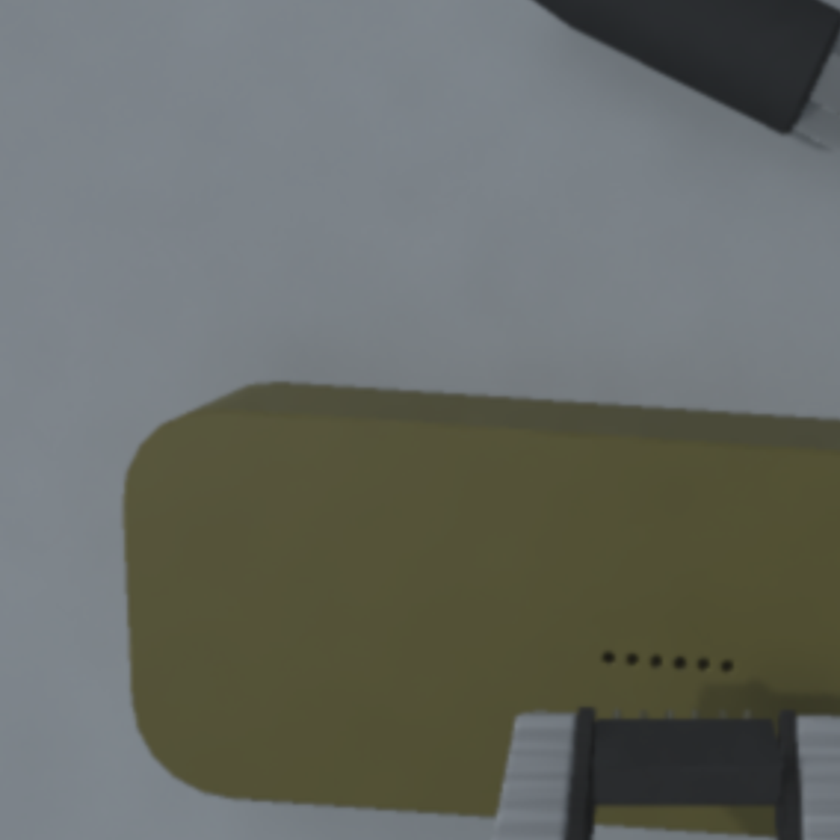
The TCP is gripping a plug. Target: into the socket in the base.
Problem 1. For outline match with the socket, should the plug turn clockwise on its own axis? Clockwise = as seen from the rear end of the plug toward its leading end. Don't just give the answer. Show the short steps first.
Across its leading end, its midline runs from (613, 714) to (751, 714)
Matched to the socket, that would run from (613, 711) to (751, 716)
So it's rolled about 2° anticlockwise
Answer: yes
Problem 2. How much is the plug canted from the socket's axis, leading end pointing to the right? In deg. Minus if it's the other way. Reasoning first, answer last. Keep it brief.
Leading end at (682, 714)
10 mm back along its center line: (685, 748)
If it were straight, that would be at (675, 753)
The difference has a component of 9.2 px to the right
At about 10.99 px/mm, that's 9.2 / 10.99 = 0.8 mm
Its rear end leans asin(0.8 / 10) = 5° that way, so its leading end points to the left
Answer: -5
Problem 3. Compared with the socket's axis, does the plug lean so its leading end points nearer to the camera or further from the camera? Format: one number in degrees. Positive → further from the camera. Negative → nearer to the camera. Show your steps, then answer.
If it were straight, the plug would be seen about 21° from end-on
It's seen about 18° from end-on
Its rear end leans 21 - 18 = 3° nearer to the camera, so its leading end points further from the camera
Answer: 3
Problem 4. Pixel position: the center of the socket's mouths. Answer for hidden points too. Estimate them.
(668, 662)
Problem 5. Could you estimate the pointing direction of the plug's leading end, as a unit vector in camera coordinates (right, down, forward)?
[-0.06, -0.23, 0.97]
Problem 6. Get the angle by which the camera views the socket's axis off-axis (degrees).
19°
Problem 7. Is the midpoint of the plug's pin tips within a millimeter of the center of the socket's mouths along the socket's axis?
no
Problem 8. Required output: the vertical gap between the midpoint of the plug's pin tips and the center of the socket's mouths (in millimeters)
15.6 mm
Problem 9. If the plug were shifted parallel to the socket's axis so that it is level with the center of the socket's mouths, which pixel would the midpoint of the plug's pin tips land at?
(692, 662)
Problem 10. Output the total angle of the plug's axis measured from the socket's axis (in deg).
6°
